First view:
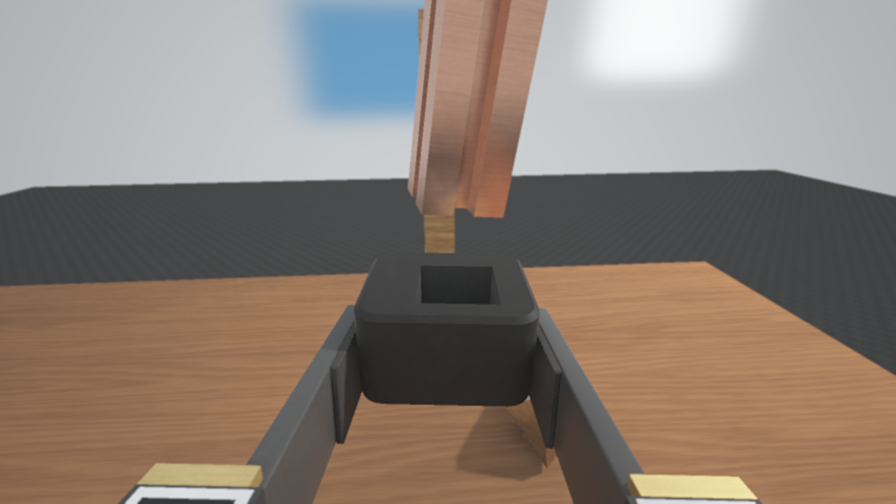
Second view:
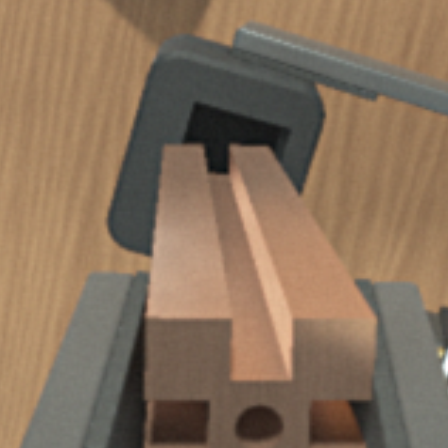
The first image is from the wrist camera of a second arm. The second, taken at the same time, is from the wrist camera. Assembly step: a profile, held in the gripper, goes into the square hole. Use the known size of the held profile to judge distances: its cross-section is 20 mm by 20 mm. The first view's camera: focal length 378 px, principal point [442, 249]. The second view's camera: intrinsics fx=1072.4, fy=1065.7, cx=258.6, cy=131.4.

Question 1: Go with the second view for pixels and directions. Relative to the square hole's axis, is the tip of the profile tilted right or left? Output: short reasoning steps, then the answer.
Tip at [215, 196]
50 mm back along its center line: [226, 256]
If it were straight, that would be at [208, 291]
The difference has a component of 18.7 px right
At about 6.78 px/mm, that's 18.7 / 6.78 = 2.8 mm
Its back end leans asin(2.8 / 50) = 3° that way, so its tip points left
So: Left
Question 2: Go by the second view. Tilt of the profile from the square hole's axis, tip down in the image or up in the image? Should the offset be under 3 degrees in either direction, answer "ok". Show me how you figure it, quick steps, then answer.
Tip at [215, 196]
50 mm back along its center line: [226, 256]
If it were straight, that would be at [208, 291]
The difference has a component of 34.1 px up in the image
At about 6.36 px/mm, that's 34.1 / 6.36 = 5.4 mm
Its back end leans asin(5.4 / 50) = 6° that way, so its tip points down in the image
So: Down
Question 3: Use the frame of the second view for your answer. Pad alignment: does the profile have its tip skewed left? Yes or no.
Yes
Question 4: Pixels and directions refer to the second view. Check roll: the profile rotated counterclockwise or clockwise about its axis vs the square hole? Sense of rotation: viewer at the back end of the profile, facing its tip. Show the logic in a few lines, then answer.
Across its tip, its midline runs from [163, 195] to [266, 197]
Matched to the square hole, that would run from [165, 182] to [264, 209]
So it's rolled about 15° counterclockwise
So: Counterclockwise
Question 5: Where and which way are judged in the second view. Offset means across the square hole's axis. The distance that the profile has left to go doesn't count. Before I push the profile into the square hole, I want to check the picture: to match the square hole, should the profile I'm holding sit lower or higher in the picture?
higher
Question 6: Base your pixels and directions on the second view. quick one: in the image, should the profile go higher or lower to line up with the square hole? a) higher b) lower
a
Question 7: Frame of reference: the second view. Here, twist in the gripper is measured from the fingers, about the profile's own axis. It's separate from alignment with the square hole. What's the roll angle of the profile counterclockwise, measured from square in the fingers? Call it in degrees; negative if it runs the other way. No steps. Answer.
0
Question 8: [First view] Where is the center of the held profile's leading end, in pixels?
[452, 202]
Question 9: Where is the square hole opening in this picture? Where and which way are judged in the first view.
[457, 283]
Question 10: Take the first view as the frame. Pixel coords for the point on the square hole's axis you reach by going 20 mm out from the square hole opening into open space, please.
[459, 213]
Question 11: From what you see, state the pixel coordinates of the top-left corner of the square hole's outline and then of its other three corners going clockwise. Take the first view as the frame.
[420, 265], [492, 266], [501, 304], [414, 303]
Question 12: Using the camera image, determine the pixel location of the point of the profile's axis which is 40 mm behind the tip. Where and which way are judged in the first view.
[478, 22]
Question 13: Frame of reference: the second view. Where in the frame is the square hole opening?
[228, 161]
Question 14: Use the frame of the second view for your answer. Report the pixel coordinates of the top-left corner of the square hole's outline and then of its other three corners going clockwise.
[194, 100], [291, 129], [262, 221], [166, 194]
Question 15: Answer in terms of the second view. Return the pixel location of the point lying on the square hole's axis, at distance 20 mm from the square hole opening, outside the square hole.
[228, 187]
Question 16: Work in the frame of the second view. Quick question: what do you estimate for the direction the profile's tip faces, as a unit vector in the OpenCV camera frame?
[-0.07, -0.12, 0.99]
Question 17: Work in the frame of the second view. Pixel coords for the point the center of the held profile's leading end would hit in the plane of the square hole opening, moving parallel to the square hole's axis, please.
[217, 166]
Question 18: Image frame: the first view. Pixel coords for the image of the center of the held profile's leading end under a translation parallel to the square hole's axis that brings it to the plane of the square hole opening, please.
[450, 279]
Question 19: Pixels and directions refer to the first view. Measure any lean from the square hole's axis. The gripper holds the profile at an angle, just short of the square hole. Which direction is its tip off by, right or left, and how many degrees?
Left, 7 degrees
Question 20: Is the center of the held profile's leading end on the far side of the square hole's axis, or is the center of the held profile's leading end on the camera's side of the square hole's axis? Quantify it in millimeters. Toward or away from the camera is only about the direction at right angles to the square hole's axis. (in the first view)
Far side, 2.0 mm
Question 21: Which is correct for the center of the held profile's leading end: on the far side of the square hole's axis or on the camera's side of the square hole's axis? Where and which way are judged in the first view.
Far side
